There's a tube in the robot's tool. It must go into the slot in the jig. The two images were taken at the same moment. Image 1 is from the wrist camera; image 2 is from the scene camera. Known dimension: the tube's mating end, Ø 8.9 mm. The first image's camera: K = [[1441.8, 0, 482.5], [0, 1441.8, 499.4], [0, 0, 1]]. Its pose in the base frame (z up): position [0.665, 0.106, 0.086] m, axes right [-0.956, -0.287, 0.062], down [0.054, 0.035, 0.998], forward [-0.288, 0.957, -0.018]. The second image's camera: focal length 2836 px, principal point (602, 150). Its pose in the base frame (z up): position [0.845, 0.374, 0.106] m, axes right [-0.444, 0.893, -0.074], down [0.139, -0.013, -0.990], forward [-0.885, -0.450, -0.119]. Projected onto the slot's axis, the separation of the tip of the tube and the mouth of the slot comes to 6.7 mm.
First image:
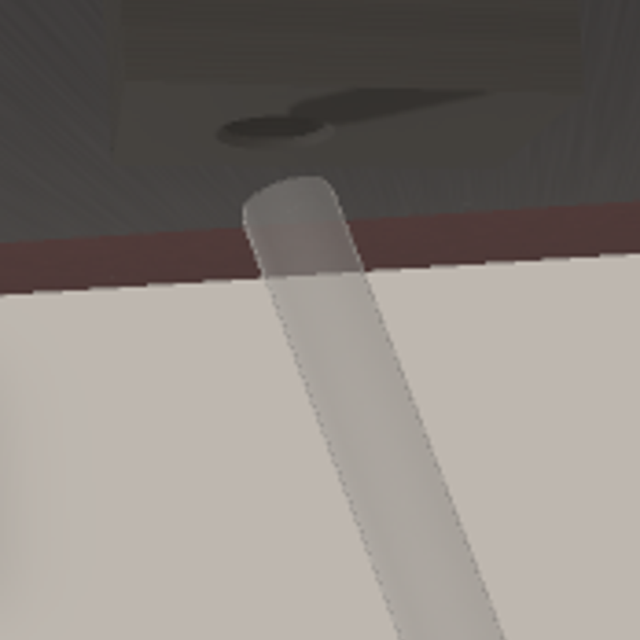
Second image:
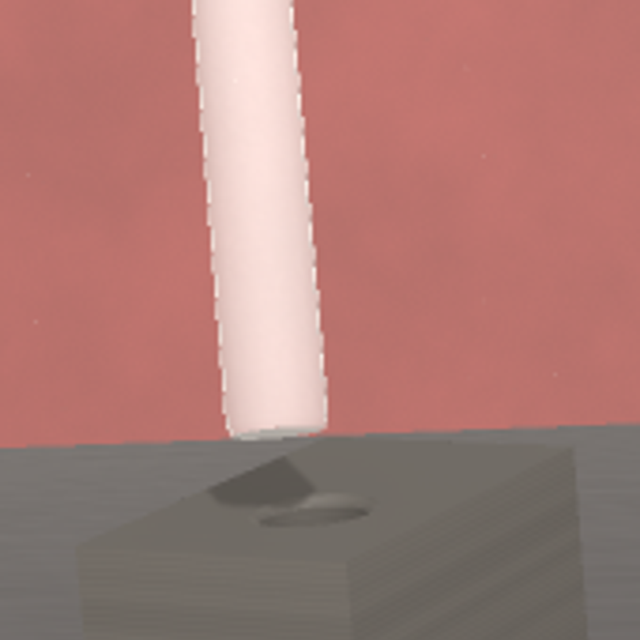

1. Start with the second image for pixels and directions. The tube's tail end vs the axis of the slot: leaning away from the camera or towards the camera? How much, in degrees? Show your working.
If it were straight, the tube would be seen about 78° from end-on
It's seen about 96° from end-on
Its tail end leans 96 - 78 = 18° away from the camera, so its tip points towards the camera
Answer: 18° away
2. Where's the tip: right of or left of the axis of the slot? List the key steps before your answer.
Tip at (278, 433), slot at (313, 510)
Gap along the axis ≈ 6.7 mm
Pushed straight in, it lands at (284, 508)
Its miss has a component of 28.7 px left
Scale that way ≈ 11.58 px/mm
Offset = 28.7 / 11.58 = 2.5 mm
Answer: Left
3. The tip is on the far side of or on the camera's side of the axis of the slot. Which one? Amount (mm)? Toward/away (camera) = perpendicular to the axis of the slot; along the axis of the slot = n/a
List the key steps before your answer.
The second image: tip at (278, 433), slot at (313, 510)
The first image: tip at (284, 196), slot at (275, 133)
Let g be the gap along the axis, d the offset away from the second image's camera, and s the offset to the right in the second image
s ≈ -2.5 mm
In the second image it looks 6.9 mm out along the axis: 0.97 g + 0.23 d = 6.9
In the first image it looks 0.5 mm across the axis (right is positive): 0.91 d + 0.41 s = 0.5
Solving: g = 6.7 mm, d = 1.7 mm
Answer: 1.7 mm to the far side
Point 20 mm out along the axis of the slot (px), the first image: (287, 343)
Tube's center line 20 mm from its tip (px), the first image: (359, 395)
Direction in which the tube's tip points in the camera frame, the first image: [-0.36, -0.93, 0.10]
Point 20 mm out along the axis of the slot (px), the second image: (293, 283)
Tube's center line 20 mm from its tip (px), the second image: (259, 207)
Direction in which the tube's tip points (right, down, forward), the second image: [0.11, 0.98, -0.19]
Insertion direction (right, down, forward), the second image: [0.07, 0.99, 0.12]
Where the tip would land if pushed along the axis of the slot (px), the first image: (280, 124)
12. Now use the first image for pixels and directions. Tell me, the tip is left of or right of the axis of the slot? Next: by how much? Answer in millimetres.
0.5 mm right
